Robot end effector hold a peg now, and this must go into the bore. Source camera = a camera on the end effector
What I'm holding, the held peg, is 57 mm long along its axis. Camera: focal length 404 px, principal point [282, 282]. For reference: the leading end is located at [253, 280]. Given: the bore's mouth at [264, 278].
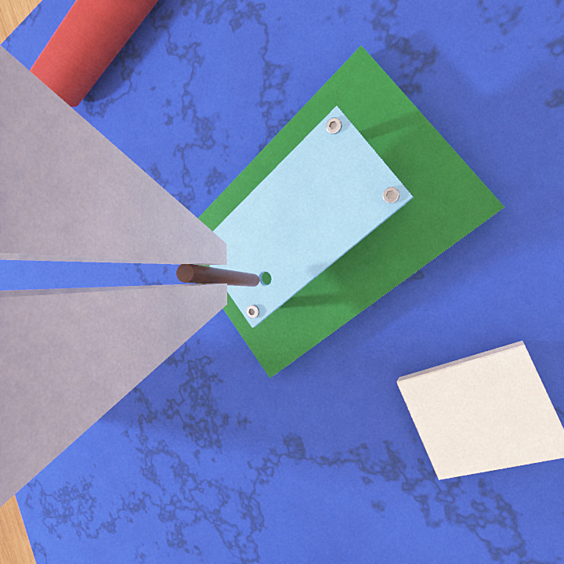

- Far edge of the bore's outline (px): [258, 279]
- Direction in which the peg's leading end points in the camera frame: [0.28, 0.03, 0.96]
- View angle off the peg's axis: 20°
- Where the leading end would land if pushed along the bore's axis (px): [264, 278]
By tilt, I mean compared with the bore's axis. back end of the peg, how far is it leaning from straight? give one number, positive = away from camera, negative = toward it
-10°
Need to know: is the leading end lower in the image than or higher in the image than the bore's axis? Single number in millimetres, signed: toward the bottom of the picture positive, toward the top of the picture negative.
-0.3
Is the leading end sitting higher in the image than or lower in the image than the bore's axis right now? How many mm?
Higher, 0.3 mm
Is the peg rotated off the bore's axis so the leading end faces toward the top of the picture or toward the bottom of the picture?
Down
